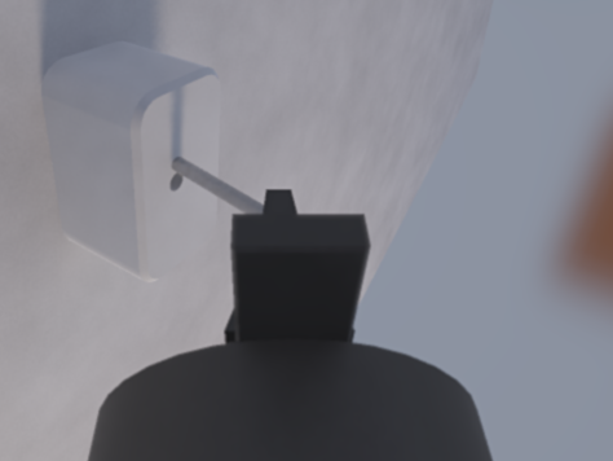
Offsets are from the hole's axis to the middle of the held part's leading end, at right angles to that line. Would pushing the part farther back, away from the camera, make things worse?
No
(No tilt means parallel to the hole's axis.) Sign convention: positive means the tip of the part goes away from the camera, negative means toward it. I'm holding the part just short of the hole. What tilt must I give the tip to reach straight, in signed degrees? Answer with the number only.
-10
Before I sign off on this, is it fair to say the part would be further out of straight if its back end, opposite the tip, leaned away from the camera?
No
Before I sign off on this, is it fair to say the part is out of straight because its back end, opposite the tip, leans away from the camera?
No
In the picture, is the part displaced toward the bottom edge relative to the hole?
No
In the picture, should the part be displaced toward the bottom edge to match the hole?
Yes
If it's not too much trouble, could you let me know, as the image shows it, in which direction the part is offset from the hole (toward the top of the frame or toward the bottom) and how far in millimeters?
Toward the top of the frame, 5.0 mm
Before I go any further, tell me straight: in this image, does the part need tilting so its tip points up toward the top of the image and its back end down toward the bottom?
No
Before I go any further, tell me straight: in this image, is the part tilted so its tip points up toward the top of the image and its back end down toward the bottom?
Yes
